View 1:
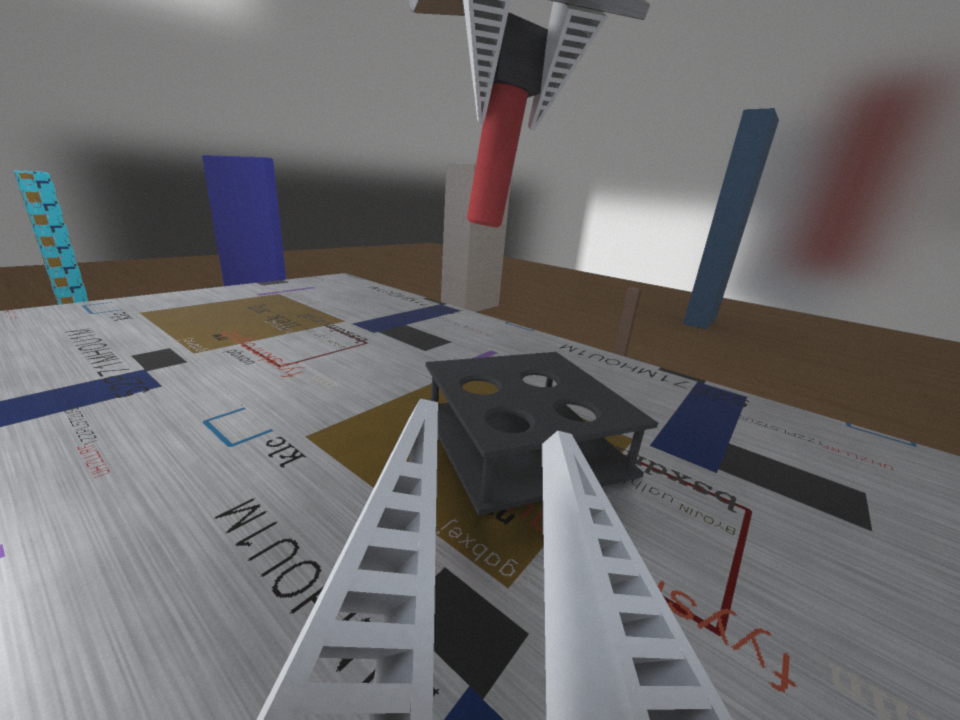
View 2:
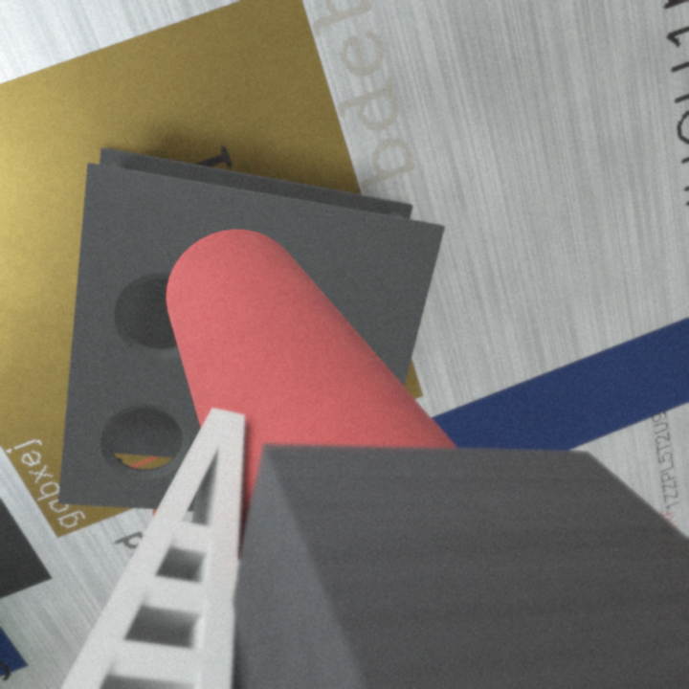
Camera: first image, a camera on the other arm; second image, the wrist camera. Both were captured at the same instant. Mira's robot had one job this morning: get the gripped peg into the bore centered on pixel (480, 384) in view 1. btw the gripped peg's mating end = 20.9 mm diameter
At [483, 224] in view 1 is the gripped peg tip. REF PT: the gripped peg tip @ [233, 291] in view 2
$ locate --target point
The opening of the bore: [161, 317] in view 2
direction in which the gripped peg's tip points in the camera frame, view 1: [-0.19, 0.92, 0.35]
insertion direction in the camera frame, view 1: [-0.08, 0.92, 0.38]
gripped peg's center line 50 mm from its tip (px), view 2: [325, 460]
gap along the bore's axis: 85.7 mm
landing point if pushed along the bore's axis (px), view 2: [213, 194]
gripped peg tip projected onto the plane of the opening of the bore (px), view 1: [473, 359]
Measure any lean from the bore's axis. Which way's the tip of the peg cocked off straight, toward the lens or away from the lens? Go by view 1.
Toward
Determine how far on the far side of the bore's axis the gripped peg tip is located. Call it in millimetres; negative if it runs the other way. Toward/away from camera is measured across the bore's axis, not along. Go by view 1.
36.8
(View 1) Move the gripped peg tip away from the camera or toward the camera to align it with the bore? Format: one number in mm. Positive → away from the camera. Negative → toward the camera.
-36.8
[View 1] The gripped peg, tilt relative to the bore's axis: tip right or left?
left
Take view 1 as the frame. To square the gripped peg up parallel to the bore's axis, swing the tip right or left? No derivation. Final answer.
right
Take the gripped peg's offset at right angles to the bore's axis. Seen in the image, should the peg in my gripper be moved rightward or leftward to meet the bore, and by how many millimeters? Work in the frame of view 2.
Leftward, 16.4 mm
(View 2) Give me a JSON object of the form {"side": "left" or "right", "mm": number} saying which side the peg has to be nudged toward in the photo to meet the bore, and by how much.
{"side": "left", "mm": 16.4}
